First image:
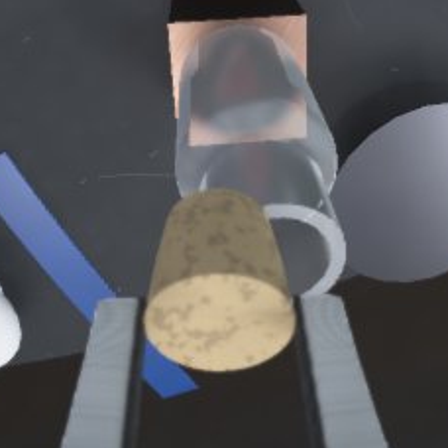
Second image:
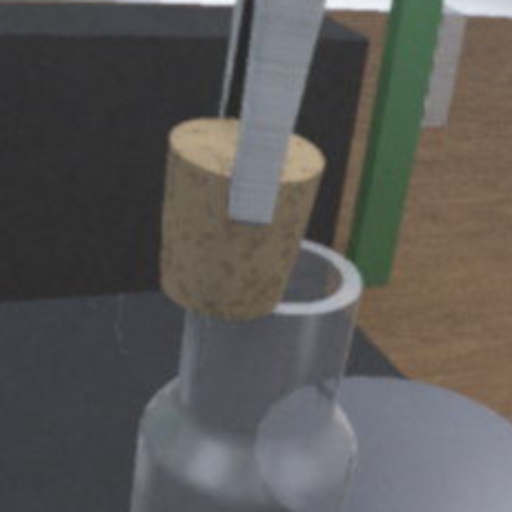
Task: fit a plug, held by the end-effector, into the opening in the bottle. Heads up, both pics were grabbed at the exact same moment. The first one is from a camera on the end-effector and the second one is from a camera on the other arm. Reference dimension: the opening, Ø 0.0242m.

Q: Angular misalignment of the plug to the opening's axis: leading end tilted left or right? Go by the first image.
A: Right
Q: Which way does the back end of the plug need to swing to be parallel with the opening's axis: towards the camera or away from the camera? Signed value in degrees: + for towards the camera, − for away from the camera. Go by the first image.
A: 1.8
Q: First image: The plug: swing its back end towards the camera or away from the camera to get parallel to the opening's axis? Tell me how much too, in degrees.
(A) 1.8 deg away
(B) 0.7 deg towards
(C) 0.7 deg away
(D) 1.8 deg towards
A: D
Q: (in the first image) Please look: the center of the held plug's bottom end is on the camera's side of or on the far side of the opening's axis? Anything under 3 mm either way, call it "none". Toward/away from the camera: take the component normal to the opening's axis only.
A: Camera's side
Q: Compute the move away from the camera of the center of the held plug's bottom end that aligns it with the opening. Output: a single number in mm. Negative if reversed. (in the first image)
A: 12
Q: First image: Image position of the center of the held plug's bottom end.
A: (217, 230)
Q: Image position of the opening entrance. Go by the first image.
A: (274, 262)
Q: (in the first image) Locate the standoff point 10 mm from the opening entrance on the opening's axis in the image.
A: (281, 294)
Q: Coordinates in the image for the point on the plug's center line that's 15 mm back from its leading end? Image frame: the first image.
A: (218, 282)
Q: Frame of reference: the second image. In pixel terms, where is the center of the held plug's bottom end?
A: (221, 287)
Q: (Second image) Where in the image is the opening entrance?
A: (278, 270)
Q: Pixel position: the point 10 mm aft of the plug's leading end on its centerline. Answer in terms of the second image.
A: (231, 235)
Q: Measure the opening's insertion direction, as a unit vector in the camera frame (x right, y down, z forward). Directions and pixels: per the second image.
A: [-0.12, 0.93, 0.34]
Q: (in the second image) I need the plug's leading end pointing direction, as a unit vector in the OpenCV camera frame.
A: [-0.15, 0.92, 0.36]
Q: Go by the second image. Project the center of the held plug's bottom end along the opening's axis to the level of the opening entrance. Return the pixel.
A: (219, 298)
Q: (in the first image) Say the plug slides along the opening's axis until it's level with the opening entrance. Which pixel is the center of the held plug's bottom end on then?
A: (217, 223)
